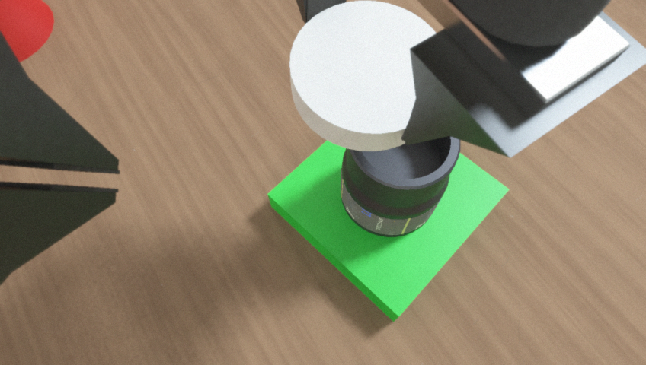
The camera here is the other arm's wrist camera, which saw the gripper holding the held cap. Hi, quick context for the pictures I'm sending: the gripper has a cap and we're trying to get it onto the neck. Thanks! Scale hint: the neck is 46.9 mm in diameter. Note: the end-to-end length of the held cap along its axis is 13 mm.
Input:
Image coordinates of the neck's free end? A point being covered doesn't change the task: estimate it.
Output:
(404, 137)

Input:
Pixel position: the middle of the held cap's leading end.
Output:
(365, 85)

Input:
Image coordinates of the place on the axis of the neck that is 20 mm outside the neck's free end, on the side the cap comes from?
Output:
(412, 110)

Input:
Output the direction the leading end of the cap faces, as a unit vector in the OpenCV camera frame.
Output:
[-0.03, 0.37, 0.93]

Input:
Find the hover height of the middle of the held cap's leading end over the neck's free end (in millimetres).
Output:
31.0

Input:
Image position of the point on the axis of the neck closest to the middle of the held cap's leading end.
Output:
(418, 92)

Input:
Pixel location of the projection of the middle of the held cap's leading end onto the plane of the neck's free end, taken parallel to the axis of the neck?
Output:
(359, 130)

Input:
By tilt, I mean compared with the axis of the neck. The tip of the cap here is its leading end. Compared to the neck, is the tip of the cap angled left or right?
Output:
Left.

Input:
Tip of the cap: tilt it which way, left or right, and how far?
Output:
3.3° to the right

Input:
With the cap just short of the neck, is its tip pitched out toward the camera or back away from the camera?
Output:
Back away from the camera

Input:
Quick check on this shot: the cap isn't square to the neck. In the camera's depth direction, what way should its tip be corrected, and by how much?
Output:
Toward the camera, 2.6°

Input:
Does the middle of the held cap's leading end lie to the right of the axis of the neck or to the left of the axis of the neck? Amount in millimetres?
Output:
18.8 mm left
